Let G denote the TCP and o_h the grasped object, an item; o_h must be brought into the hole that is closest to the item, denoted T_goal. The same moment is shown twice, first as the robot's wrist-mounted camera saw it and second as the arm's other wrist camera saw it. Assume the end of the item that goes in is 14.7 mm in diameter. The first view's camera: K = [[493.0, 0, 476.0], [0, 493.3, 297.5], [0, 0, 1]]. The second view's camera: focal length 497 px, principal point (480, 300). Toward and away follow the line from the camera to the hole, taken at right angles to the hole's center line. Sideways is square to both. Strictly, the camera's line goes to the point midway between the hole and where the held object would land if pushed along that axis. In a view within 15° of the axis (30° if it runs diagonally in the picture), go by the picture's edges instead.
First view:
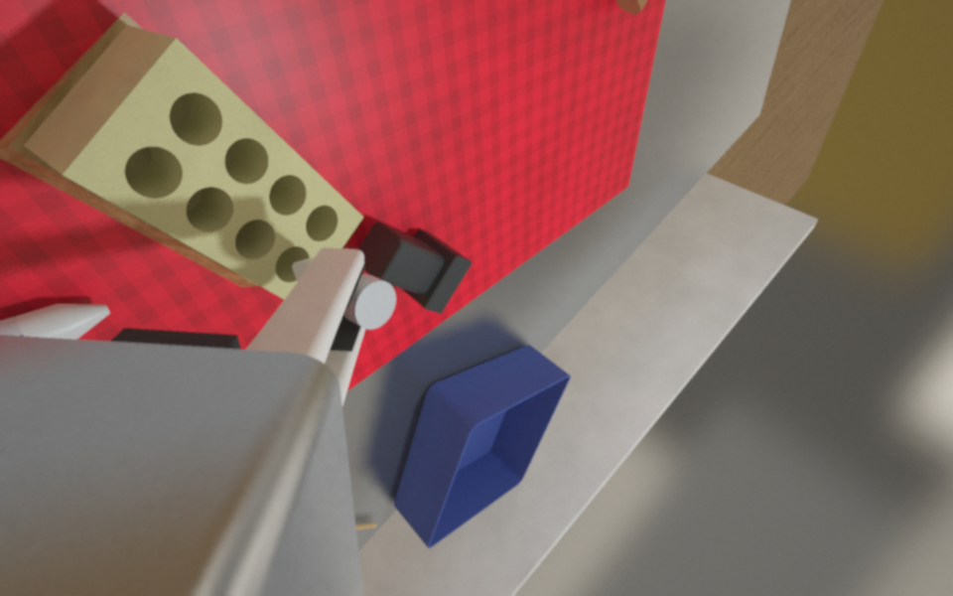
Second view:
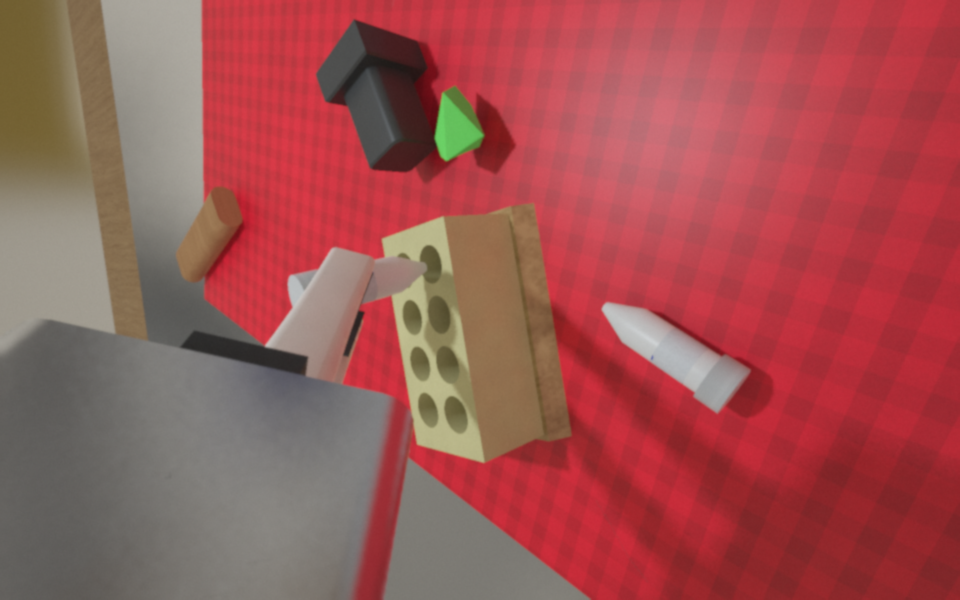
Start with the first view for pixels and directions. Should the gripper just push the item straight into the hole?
Not yet. Tilt the item's tail end 3° toward the bottom of the picture and 6° to the far side, pivoting on its leading end. Shift the item 0.7 mm to the far side. Then guide it straight in.
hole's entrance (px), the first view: (293, 264)
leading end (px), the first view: (296, 266)
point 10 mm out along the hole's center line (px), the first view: (307, 273)
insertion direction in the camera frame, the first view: [-0.77, -0.39, 0.51]
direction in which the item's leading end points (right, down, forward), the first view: [-0.75, -0.30, 0.59]
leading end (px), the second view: (424, 266)
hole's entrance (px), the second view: (430, 264)
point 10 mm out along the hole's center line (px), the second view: (409, 266)
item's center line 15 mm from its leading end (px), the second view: (392, 275)
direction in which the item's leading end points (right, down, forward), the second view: [0.77, -0.26, 0.59]
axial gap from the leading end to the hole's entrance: 3.0 mm
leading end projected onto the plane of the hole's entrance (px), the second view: (430, 266)
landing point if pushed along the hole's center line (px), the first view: (292, 263)

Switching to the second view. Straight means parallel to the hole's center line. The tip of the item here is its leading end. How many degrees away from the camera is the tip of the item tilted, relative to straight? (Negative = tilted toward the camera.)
-3°

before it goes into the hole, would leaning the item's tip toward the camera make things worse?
yes
